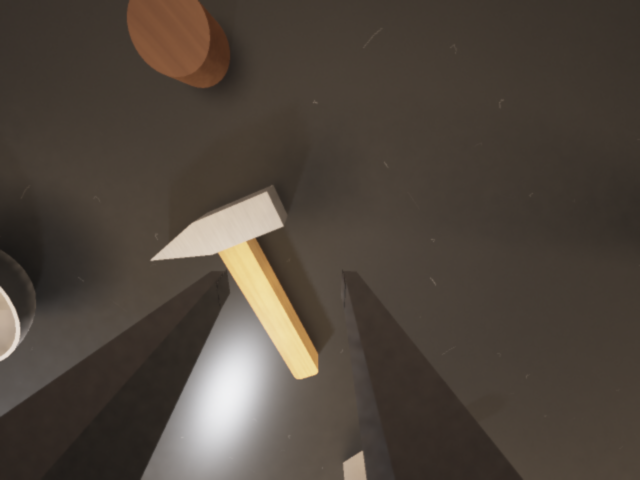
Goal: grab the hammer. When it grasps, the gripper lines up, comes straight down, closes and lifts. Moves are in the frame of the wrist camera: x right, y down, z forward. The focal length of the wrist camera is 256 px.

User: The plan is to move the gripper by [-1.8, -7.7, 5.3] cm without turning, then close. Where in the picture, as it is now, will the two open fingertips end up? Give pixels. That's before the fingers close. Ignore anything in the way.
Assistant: [230, 167] and [311, 168]

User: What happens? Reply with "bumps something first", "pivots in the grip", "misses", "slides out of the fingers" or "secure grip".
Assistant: misses

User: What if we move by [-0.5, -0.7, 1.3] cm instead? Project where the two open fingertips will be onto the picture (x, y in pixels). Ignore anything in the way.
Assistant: [228, 266] and [331, 266]

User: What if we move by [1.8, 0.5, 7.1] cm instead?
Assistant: [280, 274] and [355, 274]

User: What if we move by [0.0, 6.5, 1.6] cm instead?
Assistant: [238, 383] and [339, 383]

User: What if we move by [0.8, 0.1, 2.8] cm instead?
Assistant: [256, 276] and [350, 276]

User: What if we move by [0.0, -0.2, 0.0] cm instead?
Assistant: [228, 277] and [341, 278]

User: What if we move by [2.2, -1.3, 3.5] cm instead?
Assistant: [278, 253] and [368, 254]

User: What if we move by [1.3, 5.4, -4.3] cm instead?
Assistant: [224, 439] and [385, 438]

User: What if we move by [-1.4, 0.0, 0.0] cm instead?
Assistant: [203, 281] and [315, 281]
